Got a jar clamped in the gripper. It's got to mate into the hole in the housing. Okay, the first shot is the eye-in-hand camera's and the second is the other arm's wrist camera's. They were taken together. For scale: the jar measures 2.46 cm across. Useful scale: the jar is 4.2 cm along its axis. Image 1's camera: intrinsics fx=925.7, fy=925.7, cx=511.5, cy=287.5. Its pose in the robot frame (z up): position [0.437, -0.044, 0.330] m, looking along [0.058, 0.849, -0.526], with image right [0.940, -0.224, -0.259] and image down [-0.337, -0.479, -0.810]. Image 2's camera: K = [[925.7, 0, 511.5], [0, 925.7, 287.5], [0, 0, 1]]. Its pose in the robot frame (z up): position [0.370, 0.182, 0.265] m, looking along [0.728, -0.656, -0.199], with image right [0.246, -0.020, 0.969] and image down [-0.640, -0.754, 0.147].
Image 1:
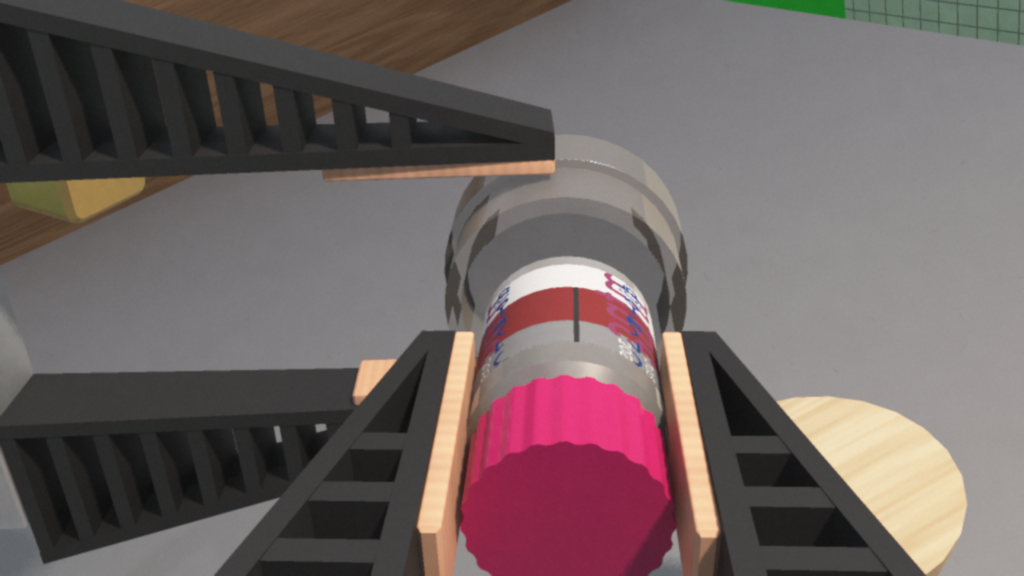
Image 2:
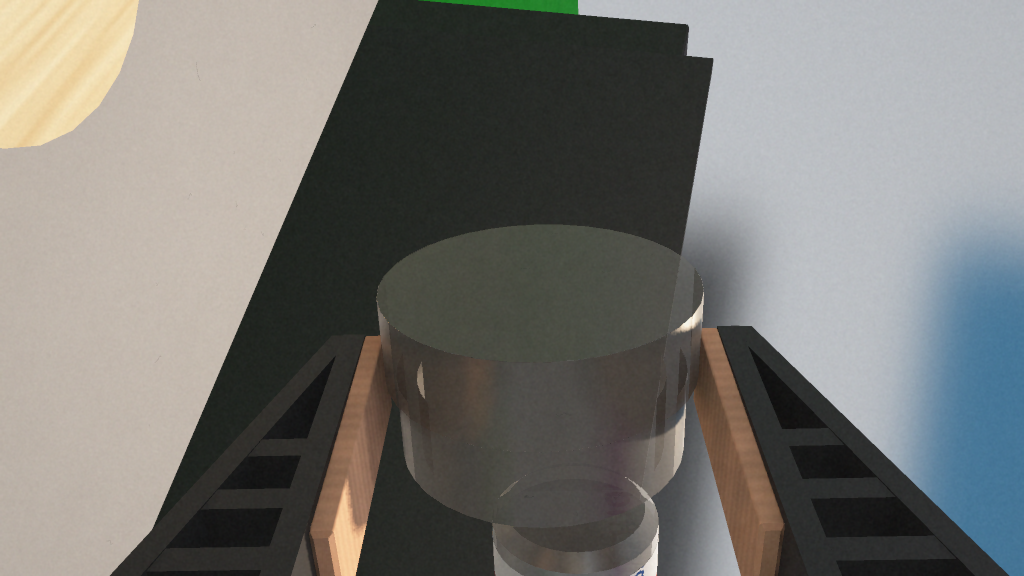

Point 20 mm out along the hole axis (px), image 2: (545, 548)
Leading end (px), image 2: (574, 504)
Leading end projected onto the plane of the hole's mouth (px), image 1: (567, 284)
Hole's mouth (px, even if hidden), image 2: (542, 436)

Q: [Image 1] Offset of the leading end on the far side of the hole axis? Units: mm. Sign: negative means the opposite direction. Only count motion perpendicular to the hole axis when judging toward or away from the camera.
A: -4.5
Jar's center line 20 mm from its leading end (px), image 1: (567, 403)
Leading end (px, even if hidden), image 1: (567, 324)
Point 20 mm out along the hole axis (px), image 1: (564, 378)
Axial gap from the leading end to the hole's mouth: 12.3 mm

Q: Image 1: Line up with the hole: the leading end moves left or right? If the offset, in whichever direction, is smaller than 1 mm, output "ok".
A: ok
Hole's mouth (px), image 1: (564, 308)
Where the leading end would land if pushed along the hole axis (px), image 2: (574, 434)
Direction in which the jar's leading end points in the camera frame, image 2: [-0.03, -0.91, -0.42]

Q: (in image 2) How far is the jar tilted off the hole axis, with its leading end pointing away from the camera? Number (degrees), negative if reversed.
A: 0
